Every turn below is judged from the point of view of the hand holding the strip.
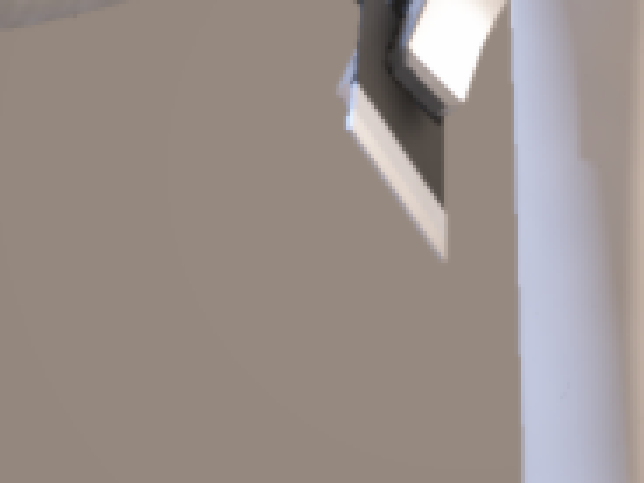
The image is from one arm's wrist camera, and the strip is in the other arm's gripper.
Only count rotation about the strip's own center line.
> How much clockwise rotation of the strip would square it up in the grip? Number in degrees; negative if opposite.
17
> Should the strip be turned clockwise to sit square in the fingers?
yes
